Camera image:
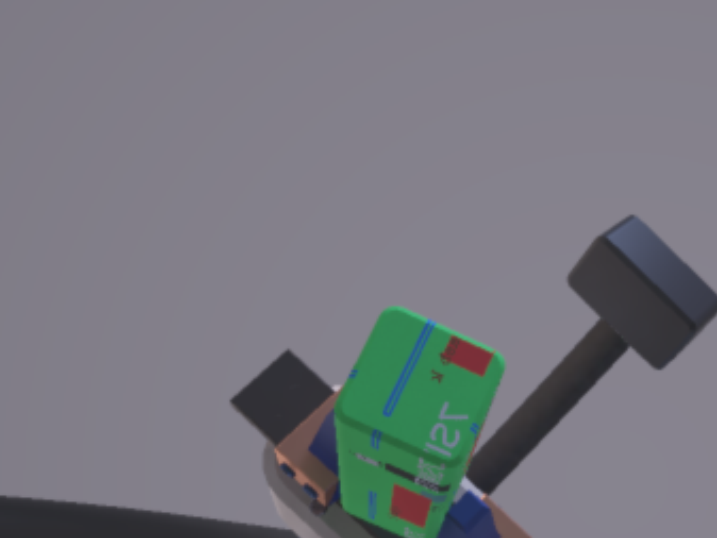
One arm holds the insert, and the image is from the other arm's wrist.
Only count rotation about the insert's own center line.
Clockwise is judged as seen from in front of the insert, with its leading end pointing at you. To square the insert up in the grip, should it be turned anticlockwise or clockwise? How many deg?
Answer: 20° clockwise
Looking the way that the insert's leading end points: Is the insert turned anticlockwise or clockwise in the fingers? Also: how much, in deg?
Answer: 20° clockwise
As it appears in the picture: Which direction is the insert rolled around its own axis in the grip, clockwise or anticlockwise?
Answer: anticlockwise
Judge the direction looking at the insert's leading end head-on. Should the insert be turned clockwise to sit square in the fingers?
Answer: yes
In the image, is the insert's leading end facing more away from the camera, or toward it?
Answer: toward
